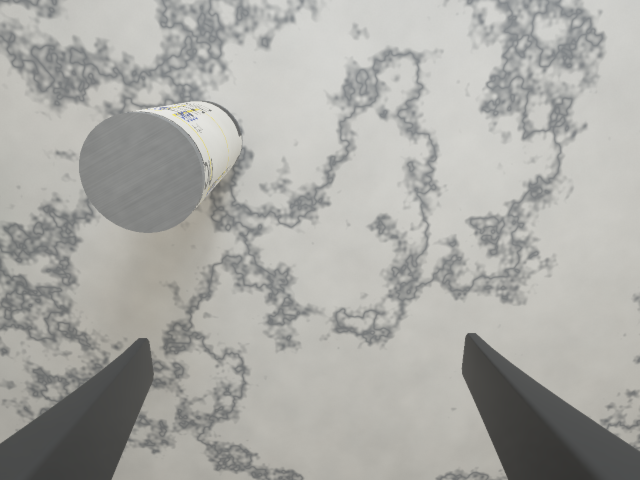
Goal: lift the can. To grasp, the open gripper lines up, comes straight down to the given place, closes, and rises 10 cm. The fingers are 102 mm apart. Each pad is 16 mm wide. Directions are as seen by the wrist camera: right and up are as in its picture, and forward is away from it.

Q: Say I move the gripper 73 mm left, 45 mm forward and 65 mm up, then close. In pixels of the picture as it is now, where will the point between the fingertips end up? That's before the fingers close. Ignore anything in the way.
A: (140, 177)

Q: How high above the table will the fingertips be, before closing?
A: 139 mm

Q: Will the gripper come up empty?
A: Yes

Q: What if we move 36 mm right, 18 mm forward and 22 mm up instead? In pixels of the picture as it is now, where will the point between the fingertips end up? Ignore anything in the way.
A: (408, 284)

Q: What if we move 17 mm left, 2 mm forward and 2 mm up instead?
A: (256, 348)

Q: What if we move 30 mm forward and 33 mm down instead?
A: (310, 419)

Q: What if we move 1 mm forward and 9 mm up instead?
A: (309, 326)

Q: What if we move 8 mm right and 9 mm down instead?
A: (334, 384)

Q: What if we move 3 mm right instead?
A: (318, 356)

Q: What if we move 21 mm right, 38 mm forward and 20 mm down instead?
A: (361, 380)

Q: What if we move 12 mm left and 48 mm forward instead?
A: (283, 327)
